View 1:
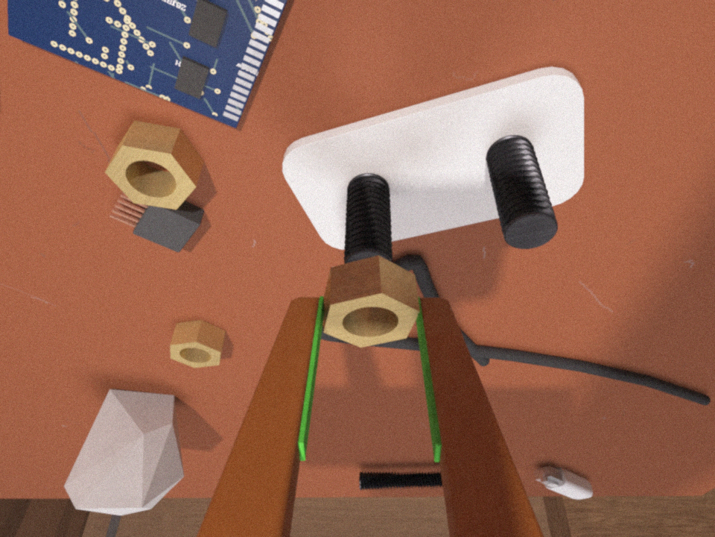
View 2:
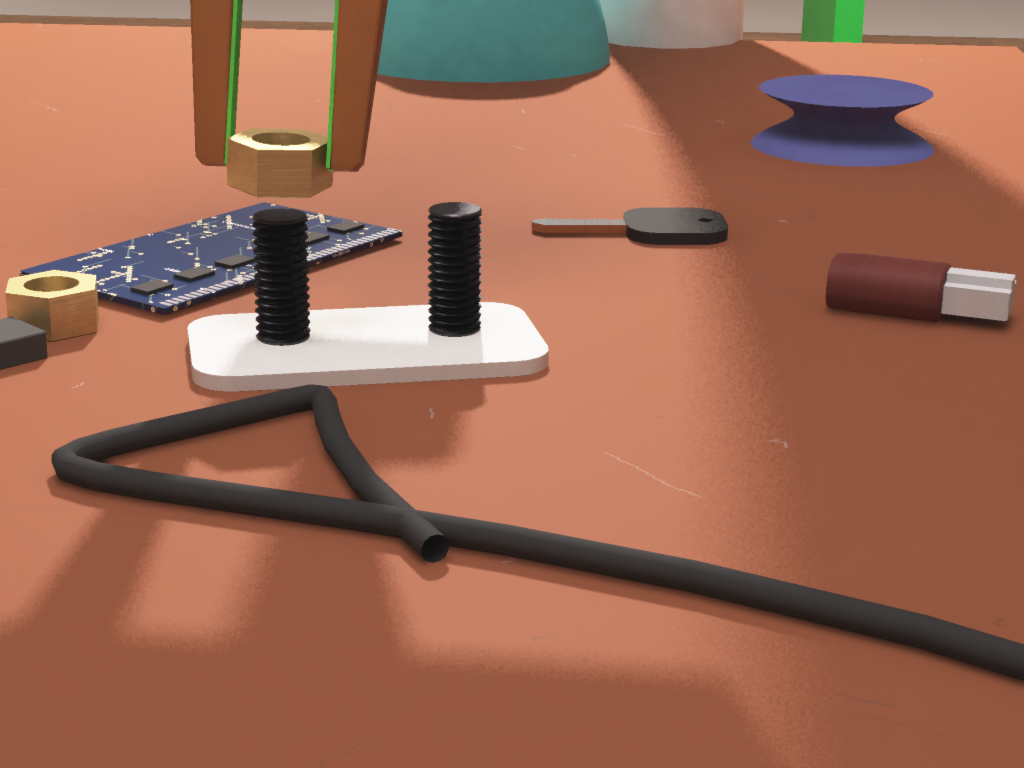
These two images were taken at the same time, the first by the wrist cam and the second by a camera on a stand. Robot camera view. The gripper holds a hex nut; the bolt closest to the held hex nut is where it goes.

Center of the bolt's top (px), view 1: (368, 266)
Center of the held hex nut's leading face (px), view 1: (368, 284)
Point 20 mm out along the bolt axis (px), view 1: (368, 339)
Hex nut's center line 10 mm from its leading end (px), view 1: (370, 321)
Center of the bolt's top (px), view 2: (279, 214)
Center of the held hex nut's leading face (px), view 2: (280, 186)
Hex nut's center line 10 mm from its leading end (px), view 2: (280, 139)
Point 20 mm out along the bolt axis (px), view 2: (277, 121)
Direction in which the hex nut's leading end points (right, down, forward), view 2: [-0.06, 0.94, 0.35]
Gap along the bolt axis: 6.0 mm
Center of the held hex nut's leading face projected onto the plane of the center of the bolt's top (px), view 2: (280, 213)
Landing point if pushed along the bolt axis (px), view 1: (368, 264)
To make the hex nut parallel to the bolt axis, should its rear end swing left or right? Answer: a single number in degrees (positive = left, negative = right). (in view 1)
+3
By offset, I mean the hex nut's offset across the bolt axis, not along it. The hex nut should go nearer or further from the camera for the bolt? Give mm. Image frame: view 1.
Further, 0.8 mm.
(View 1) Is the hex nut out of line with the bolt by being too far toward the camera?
Yes
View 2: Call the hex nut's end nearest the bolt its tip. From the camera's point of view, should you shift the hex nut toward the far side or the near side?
The near side
